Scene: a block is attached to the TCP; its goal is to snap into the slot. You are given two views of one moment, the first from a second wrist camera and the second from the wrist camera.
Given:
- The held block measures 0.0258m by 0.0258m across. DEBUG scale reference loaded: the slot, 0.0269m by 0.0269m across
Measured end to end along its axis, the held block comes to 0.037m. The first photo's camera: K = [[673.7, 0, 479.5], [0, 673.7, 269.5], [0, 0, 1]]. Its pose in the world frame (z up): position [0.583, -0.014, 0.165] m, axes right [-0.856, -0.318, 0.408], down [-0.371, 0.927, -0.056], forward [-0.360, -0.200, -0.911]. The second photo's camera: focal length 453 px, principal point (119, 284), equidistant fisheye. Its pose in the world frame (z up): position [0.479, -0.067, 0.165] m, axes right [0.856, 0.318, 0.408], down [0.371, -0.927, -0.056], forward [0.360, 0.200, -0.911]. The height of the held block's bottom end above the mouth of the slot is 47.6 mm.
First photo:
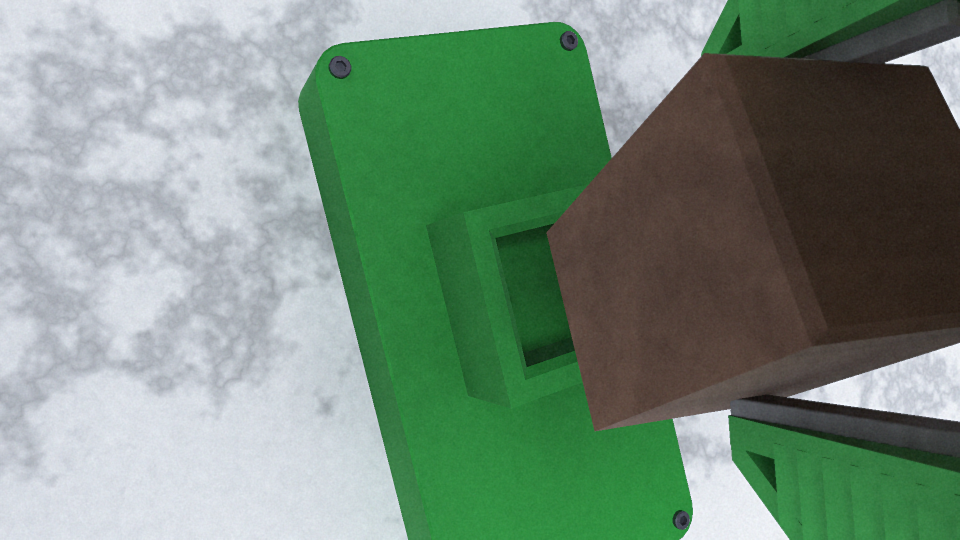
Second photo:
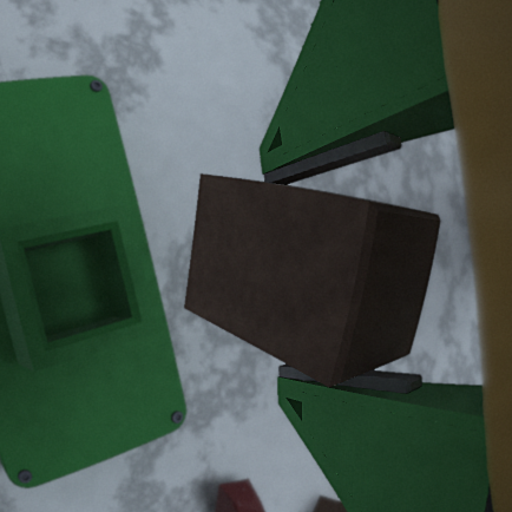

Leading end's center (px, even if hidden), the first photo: (653, 320)
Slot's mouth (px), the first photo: (571, 286)
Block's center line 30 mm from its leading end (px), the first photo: (821, 217)
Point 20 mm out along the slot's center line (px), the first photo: (630, 282)
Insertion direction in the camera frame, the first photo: [-0.41, 0.06, 0.91]
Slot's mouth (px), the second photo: (82, 283)
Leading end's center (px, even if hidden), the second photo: (238, 241)
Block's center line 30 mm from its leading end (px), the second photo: (361, 281)
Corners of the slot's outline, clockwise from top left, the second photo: (25, 247), (113, 228), (135, 317), (49, 343)
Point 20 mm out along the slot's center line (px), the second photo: (110, 279)
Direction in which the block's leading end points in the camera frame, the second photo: [-0.48, -0.28, 0.84]
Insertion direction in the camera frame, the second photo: [-0.41, 0.06, 0.91]
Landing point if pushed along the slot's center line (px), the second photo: (136, 263)
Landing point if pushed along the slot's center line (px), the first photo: (497, 317)
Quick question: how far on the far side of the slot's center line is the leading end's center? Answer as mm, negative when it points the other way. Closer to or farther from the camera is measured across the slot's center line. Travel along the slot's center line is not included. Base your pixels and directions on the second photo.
+17.8
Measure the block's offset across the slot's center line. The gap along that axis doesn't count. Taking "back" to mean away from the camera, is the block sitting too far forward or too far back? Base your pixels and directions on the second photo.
too far back
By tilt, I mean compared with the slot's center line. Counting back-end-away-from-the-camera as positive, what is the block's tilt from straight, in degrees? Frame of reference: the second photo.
2 degrees
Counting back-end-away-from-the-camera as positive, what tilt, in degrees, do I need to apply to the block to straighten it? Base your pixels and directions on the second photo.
-2 degrees
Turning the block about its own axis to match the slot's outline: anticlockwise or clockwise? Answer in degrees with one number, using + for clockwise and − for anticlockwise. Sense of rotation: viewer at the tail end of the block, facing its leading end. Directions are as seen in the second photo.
-11
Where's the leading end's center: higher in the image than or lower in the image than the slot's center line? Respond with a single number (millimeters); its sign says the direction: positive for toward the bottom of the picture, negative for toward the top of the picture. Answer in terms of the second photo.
-2.6
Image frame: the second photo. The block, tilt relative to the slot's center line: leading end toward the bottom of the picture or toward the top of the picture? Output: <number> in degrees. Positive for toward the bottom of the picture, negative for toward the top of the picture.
-20
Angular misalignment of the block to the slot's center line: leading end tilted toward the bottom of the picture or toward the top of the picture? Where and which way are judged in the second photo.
Up
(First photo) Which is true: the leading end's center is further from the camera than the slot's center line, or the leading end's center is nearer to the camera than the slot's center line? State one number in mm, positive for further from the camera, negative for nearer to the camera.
-17.1
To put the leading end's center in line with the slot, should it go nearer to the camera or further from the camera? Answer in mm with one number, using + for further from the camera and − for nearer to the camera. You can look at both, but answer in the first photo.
+17.1
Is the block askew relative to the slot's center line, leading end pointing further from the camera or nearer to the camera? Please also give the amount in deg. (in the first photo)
Further, 5°
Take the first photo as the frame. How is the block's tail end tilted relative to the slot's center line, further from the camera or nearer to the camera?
Nearer
